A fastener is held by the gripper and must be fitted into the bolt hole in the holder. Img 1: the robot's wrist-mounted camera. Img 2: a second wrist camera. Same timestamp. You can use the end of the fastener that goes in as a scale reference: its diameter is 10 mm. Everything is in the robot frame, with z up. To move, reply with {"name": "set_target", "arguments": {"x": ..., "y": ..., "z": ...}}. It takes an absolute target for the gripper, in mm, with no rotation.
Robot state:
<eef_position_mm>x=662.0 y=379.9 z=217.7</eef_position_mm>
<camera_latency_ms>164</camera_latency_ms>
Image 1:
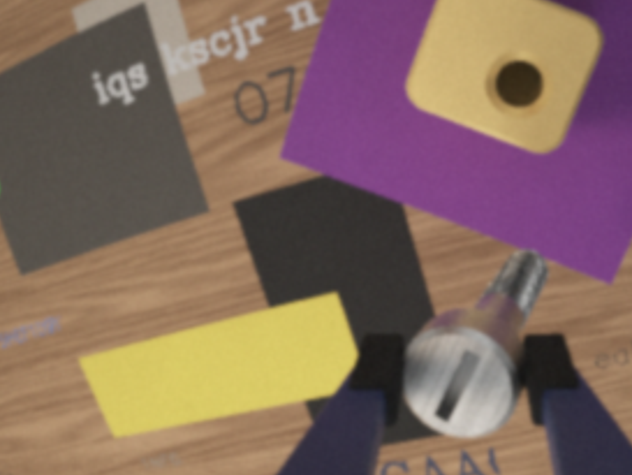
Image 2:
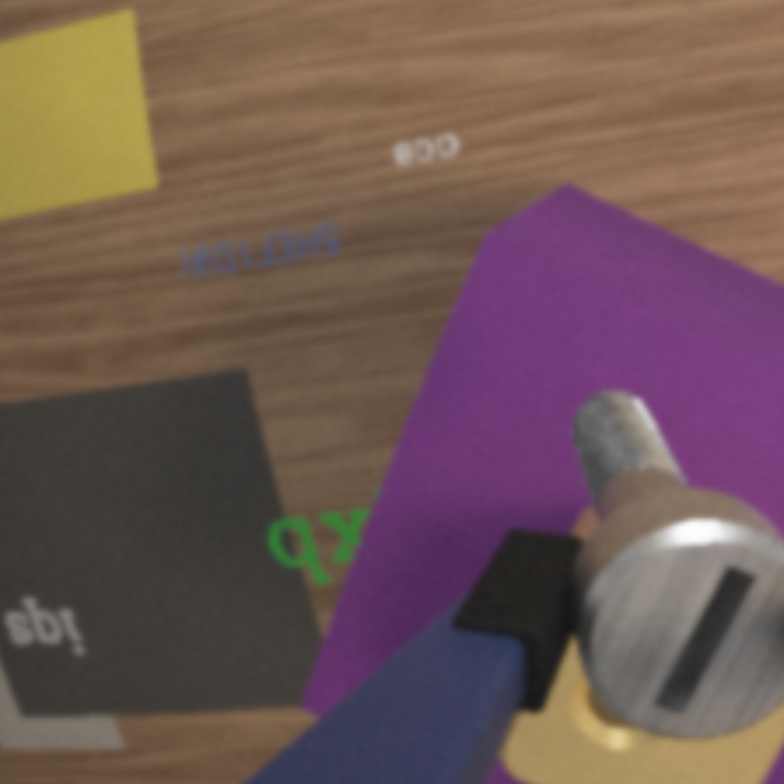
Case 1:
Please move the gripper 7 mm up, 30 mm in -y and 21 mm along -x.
{"name": "set_target", "arguments": {"x": 641.0, "y": 349.9, "z": 224.7}}
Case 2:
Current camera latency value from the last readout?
164 ms
